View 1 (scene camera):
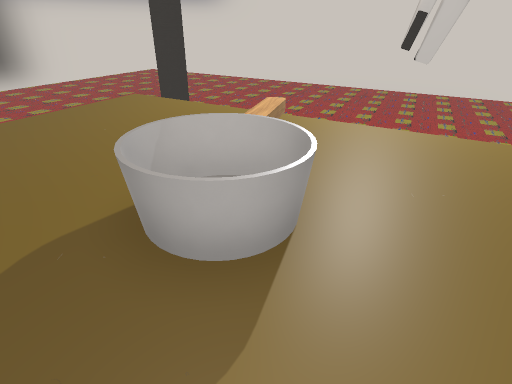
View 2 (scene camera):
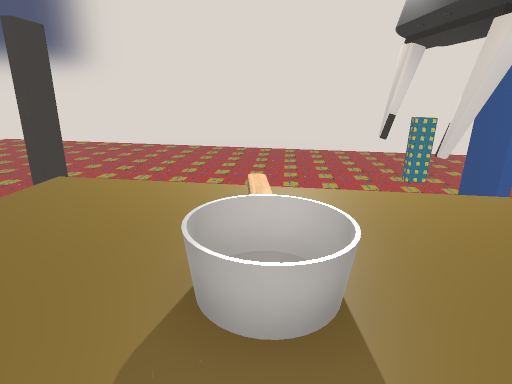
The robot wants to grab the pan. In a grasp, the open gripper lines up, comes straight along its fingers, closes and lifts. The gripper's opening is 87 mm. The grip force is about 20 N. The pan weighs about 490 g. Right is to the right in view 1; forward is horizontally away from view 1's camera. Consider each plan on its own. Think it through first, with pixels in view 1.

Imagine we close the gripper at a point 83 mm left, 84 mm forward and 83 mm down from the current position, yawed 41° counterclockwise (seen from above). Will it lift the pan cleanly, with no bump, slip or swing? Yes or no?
Open fingertips: (243, 130) and (279, 160)
Their height above the table: 28 mm
Way in: a finger hits the pan at (294, 123).
Answer: No

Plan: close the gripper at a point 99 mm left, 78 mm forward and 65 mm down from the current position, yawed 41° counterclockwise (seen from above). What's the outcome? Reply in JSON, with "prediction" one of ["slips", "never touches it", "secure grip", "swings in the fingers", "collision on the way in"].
Open fingertips: (226, 113) and (259, 141)
Their height above the table: 46 mm
Way in: clear.
The fingers overlap it by 13 mm from their tips.
Width at the pads: 15 mm
Once gripped, the pads press on it about 30° from head-on.
Weight: about 490 g
Center of mass: (224, 180)
That's more twist than the pads can resist.
Answer: {"prediction": "swings in the fingers"}
